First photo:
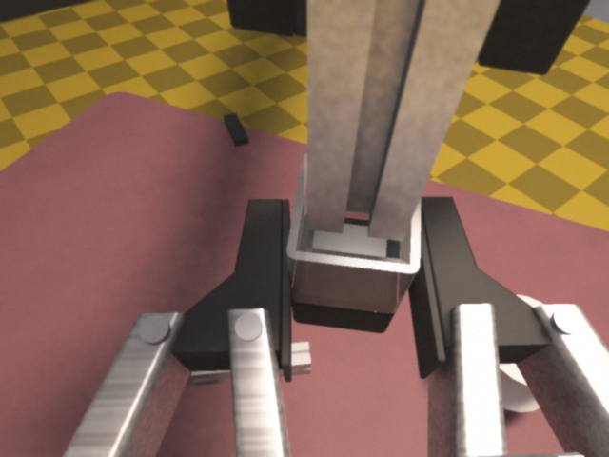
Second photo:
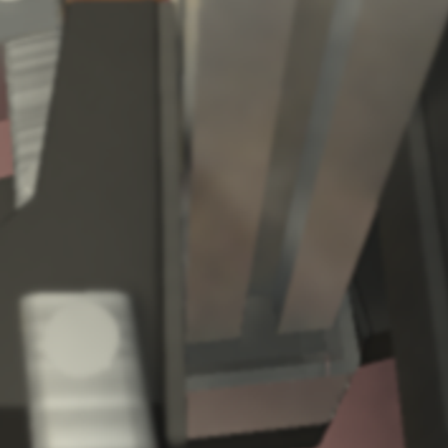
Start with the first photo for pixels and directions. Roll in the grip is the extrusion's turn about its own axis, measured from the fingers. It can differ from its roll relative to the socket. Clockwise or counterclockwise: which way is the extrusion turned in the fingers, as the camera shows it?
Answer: counterclockwise
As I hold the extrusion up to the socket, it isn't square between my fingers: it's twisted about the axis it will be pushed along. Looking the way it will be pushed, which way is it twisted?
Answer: Counterclockwise
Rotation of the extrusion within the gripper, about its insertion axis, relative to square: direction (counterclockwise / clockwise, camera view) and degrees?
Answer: counterclockwise, 4.6°
